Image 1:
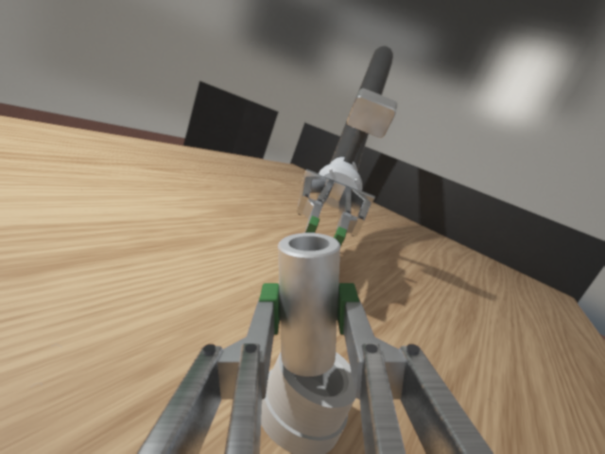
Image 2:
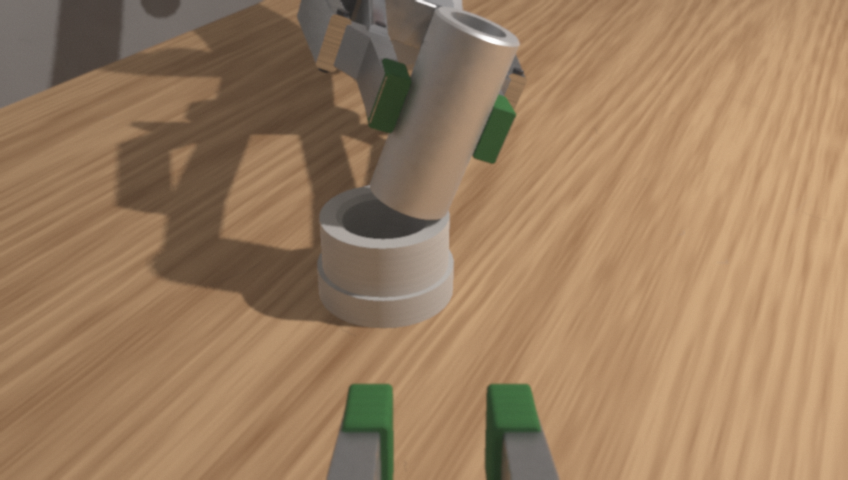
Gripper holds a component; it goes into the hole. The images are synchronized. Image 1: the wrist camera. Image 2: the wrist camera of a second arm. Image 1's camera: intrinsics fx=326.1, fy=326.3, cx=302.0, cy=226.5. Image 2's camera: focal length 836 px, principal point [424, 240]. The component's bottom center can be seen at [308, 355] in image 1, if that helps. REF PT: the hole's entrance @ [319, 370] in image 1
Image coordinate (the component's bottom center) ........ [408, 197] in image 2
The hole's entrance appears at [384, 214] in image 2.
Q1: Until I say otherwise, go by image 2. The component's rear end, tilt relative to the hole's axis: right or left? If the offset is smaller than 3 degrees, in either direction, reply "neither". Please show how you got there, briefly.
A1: Bottom at [408, 197]
50 mm back along its center line: [460, 69]
If it were straight, that would be at [408, 63]
The difference has a component of 52.3 px right
At about 3.01 px/mm, that's 52.3 / 3.01 = 17.4 mm
Its rear end leans asin(17.4 / 50) = 20° that way, so its bottom points left
Answer: Right

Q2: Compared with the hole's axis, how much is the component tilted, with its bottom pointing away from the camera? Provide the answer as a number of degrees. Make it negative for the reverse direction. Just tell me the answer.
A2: -3

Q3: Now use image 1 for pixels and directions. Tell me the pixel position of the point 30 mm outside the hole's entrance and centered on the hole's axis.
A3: [339, 326]

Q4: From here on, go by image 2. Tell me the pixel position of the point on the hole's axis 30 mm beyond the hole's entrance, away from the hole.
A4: [383, 138]

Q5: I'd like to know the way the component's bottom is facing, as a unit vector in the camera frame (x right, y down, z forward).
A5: [-0.35, 0.83, 0.43]

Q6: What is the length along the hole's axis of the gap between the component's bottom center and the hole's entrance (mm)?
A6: 6.6 mm

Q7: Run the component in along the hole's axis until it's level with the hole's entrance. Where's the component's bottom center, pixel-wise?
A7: [409, 213]

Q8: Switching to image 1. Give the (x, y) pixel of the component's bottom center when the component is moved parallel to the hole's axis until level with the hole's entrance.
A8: [304, 365]
